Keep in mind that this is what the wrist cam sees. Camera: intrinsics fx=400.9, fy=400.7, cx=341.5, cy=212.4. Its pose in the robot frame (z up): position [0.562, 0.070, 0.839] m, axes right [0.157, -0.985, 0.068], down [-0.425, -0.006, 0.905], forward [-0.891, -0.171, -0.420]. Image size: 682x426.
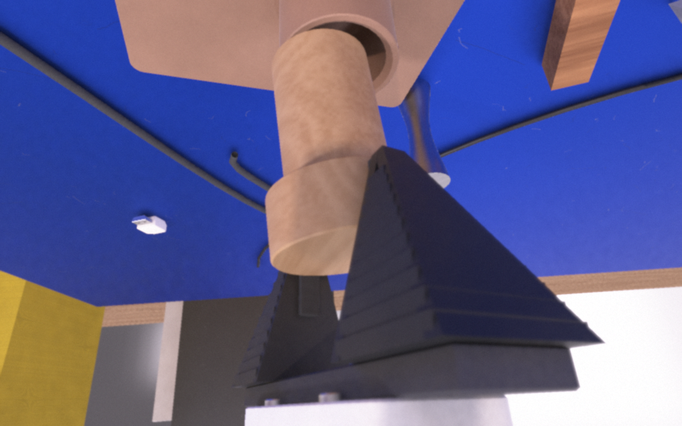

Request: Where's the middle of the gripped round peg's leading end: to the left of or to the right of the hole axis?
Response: Left
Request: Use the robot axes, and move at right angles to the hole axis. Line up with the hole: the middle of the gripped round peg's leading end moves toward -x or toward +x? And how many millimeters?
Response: 0.6 mm -x
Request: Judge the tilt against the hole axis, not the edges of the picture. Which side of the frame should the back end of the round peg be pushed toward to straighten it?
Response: Left
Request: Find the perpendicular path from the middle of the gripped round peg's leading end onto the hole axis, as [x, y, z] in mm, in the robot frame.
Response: [-0.6, -6.9, 0.0]
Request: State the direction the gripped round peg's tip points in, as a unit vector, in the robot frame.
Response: [0.04, 0.09, -1.00]
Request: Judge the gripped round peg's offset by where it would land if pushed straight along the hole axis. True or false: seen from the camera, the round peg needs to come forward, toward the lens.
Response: False
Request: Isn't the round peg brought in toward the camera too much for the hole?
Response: Yes
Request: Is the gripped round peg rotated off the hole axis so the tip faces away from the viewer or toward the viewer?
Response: Toward
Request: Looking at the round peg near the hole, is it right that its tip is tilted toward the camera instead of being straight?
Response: Yes
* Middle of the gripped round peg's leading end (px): [319, 67]
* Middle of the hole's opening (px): [339, 66]
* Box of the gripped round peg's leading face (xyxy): [271, 28, 366, 98]
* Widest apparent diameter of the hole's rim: 94 px
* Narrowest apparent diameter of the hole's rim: 71 px
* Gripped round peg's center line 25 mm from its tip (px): [330, 131]
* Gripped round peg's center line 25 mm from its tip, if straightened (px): [323, 129]
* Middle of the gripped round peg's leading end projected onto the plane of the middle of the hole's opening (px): [319, 63]
